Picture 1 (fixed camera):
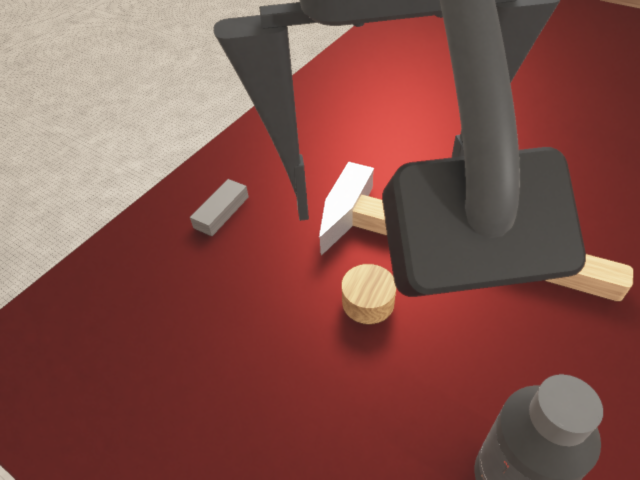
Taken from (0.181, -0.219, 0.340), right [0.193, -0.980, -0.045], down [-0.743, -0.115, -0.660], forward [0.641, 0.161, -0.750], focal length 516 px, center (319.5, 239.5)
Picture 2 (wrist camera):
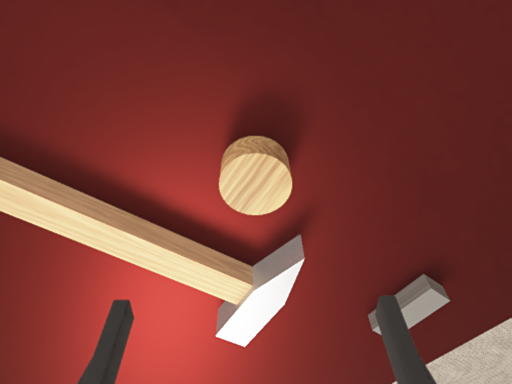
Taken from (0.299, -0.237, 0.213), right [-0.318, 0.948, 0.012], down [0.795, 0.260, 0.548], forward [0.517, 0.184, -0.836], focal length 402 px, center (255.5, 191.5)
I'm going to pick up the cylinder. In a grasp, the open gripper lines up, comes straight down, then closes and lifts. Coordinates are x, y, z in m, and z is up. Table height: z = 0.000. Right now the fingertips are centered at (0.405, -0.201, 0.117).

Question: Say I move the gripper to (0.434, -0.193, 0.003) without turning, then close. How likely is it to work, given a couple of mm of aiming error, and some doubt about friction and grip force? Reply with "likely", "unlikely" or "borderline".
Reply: unlikely

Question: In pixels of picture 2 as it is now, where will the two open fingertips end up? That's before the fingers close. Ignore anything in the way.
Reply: (182, 197) and (318, 196)

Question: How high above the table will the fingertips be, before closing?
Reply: 0.003 m

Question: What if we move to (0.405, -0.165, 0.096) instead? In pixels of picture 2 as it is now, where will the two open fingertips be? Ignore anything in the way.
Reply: (231, 286) and (440, 283)

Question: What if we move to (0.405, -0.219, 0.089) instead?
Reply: (103, 245) and (316, 242)
